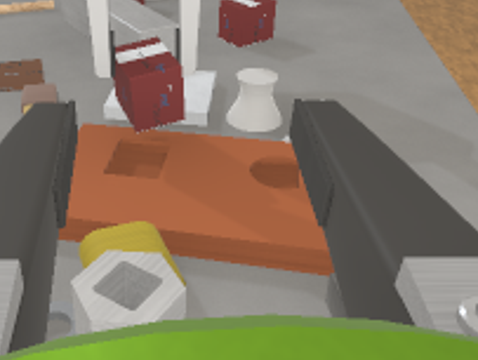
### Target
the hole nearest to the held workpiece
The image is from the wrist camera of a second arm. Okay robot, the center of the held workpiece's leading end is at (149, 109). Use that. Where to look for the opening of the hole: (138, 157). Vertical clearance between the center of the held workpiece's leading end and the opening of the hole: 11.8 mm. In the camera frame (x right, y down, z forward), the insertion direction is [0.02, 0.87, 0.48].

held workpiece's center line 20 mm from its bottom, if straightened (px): (149, 64)
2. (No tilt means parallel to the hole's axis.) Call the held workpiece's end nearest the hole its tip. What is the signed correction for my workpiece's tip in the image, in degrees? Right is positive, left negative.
-4°
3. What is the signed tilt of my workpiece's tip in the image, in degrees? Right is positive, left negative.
4°
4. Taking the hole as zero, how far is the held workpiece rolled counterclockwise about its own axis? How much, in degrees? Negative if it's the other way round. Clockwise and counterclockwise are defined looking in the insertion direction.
31
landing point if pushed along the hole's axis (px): (150, 135)
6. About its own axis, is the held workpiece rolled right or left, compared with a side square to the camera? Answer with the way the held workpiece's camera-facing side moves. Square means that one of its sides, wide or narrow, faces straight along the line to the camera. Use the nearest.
right
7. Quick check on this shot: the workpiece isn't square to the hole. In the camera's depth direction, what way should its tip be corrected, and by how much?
Toward the camera, 7°
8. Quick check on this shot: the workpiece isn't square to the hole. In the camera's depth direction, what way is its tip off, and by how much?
Away from the camera, 7°
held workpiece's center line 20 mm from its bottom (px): (145, 67)
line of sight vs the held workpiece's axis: 56°
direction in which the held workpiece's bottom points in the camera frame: [0.10, 0.81, 0.58]
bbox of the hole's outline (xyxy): [102, 137, 171, 179]
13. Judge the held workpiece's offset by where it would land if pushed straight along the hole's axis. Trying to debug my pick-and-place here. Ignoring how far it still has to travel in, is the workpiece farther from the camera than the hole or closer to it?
Farther
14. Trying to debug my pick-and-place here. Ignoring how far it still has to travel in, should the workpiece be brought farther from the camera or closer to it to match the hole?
Closer
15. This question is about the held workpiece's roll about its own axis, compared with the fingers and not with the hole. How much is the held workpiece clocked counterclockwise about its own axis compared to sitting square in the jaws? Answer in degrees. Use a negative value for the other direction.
19
